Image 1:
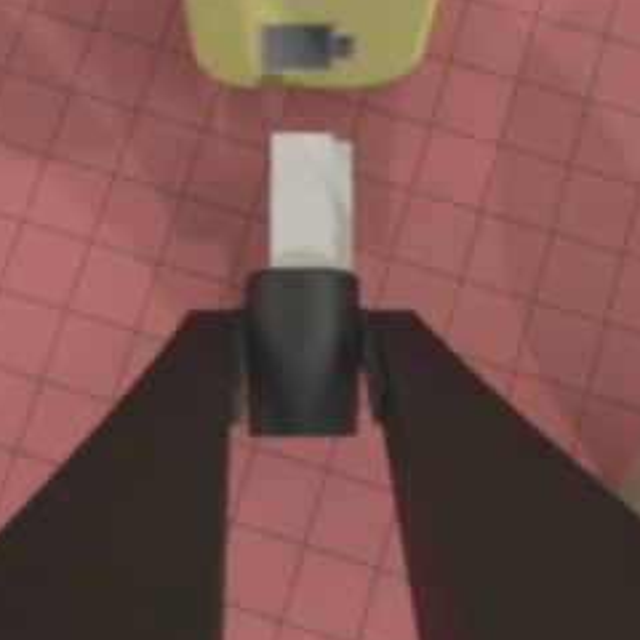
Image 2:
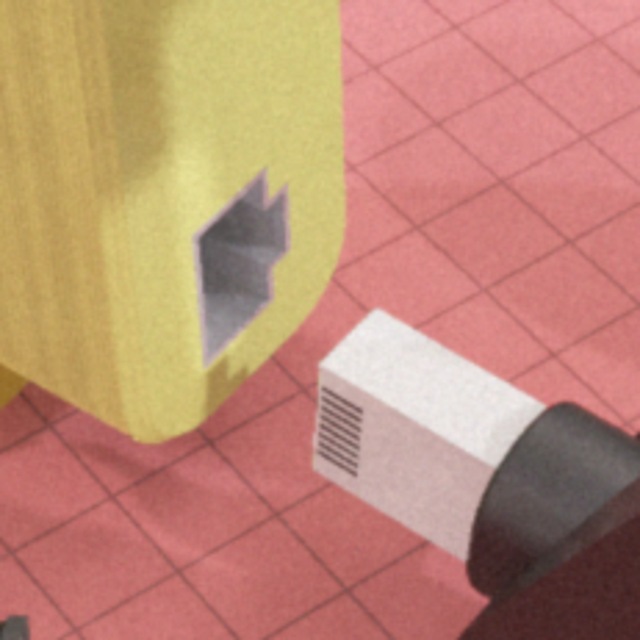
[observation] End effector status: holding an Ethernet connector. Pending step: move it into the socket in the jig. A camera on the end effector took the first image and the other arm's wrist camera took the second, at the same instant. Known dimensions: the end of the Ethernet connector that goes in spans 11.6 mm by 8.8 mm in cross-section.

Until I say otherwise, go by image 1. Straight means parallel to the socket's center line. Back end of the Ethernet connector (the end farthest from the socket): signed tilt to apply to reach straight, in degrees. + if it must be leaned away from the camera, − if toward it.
-4.0°
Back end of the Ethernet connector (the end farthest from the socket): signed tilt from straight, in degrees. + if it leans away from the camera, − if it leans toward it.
4.0°
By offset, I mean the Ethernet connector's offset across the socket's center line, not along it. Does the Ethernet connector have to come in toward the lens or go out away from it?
in
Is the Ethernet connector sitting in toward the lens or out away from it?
out
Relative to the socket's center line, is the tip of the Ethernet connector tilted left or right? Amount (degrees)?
Right, 0.2 degrees
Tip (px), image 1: (300, 146)
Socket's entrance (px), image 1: (296, 47)
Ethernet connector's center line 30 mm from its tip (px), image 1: (302, 412)
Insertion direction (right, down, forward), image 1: [0.00, -0.97, 0.23]
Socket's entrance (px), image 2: (234, 269)
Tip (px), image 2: (341, 388)
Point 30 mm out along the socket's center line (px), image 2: (595, 457)
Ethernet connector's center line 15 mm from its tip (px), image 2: (516, 492)
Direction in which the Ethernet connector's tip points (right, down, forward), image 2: [-0.81, -0.49, 0.33]
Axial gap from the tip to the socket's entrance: 9 mm
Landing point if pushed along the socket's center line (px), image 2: (243, 336)
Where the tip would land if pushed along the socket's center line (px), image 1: (299, 72)
